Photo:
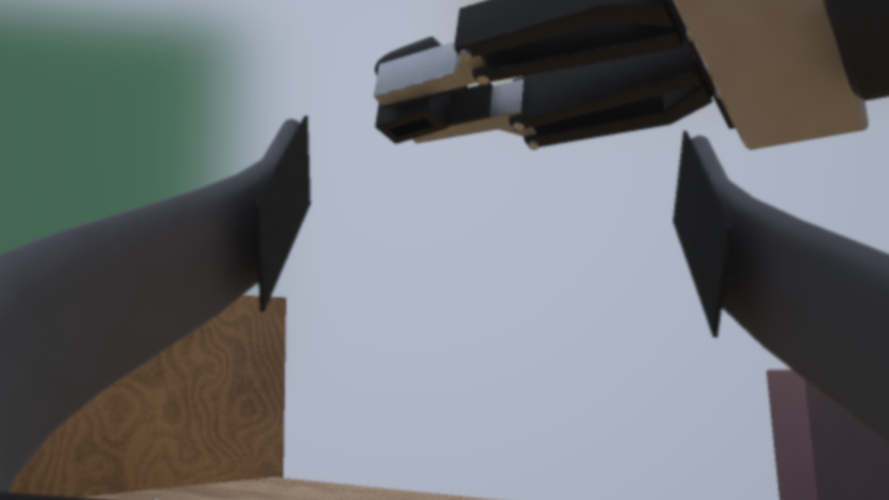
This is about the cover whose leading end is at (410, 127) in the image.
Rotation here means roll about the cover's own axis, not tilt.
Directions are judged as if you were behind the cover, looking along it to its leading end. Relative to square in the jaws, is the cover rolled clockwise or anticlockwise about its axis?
Clockwise

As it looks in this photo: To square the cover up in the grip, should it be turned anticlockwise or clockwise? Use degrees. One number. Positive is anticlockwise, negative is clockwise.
-6

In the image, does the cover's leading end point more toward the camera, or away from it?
Toward
